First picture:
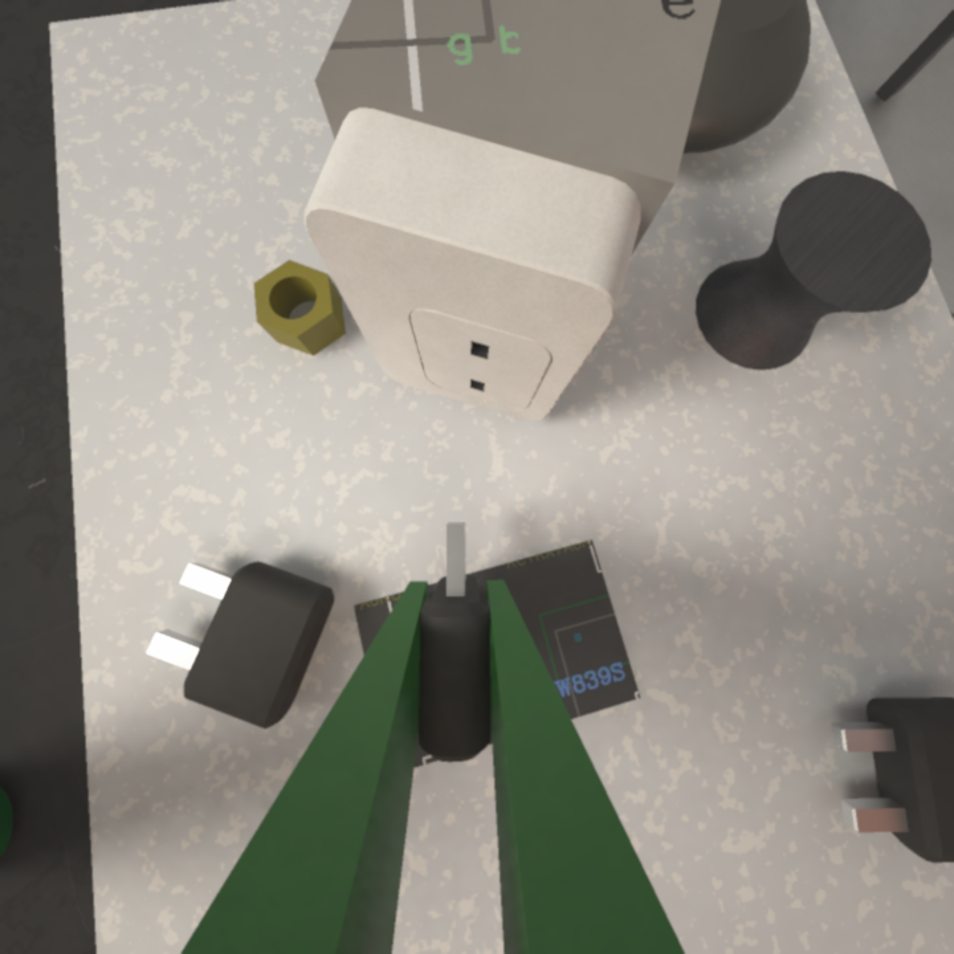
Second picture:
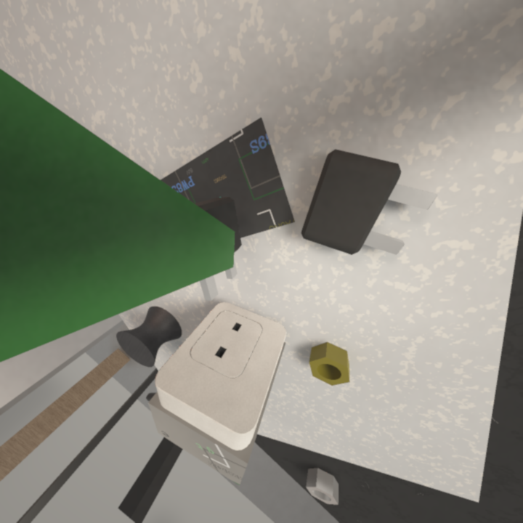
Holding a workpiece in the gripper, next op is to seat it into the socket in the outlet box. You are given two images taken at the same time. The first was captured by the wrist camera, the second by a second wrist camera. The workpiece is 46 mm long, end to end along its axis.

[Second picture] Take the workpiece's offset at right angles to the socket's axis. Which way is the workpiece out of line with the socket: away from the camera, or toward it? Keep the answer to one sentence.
It is out of line away from the camera.
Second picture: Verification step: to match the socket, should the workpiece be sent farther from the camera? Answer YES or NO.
NO
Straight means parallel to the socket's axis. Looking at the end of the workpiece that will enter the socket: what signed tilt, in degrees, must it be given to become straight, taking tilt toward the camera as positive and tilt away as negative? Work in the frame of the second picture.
-9°
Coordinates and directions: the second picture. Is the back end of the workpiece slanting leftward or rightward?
It slants leftward.
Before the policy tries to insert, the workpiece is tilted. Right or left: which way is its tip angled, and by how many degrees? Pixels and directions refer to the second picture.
Right, 15 degrees
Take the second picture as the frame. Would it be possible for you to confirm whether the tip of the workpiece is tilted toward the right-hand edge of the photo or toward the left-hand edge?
It is tilted toward the right-hand edge.
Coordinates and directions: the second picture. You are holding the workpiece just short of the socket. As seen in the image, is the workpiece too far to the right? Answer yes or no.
No
